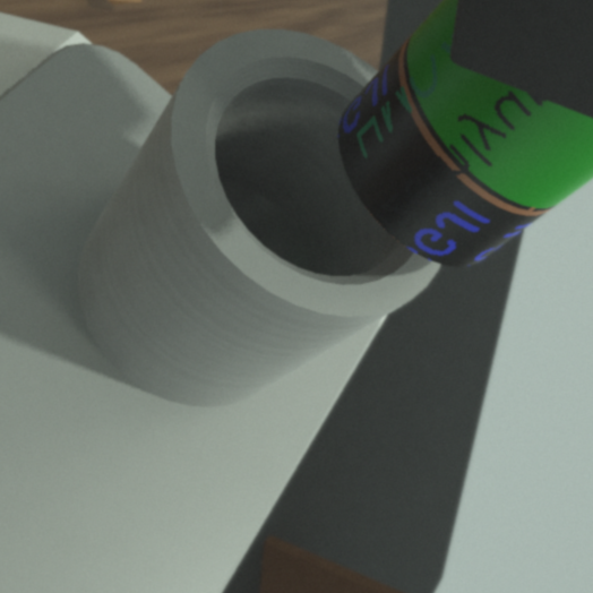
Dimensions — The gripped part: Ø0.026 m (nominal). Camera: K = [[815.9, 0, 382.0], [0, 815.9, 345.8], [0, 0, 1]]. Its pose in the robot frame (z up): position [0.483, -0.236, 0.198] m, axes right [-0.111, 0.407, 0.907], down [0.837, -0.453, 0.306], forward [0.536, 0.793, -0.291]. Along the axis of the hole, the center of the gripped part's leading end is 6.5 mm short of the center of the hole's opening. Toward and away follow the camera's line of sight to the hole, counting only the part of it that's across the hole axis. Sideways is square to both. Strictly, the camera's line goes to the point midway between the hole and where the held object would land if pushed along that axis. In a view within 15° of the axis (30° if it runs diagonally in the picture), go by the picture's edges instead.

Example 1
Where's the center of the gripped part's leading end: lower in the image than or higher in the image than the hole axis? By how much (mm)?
Lower, 9.2 mm

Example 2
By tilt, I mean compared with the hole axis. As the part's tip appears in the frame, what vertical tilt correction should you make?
Tip tilted up

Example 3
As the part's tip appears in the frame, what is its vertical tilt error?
Tip tilted down

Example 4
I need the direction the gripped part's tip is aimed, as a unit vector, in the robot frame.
[0.79, 0.10, -0.61]

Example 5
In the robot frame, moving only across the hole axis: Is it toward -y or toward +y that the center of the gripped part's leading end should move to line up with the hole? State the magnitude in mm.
-y, 5.5 mm

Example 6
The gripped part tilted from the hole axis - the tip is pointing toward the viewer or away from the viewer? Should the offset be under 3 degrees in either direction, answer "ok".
Toward

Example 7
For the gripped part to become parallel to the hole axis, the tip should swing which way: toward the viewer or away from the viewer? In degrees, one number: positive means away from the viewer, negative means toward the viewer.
10

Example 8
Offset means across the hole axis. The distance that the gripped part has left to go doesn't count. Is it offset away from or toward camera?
Away

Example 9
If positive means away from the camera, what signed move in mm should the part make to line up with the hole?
-5.2 mm

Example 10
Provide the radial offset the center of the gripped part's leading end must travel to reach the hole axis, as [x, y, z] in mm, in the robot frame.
[-4.4, -5.5, -7.8]

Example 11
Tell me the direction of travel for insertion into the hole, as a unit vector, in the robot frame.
[0.73, 0.28, -0.62]

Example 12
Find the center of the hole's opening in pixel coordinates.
(325, 168)

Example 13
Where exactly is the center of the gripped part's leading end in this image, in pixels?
(420, 179)

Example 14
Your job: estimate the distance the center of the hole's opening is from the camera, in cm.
10.8 cm

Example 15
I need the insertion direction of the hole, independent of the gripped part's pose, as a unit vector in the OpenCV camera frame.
[-0.53, 0.30, 0.80]

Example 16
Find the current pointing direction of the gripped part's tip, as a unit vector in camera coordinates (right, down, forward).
[-0.60, 0.42, 0.68]

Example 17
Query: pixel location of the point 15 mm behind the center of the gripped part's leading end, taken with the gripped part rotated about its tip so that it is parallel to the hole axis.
(494, 119)

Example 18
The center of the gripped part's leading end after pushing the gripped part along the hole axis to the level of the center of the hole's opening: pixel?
(392, 201)
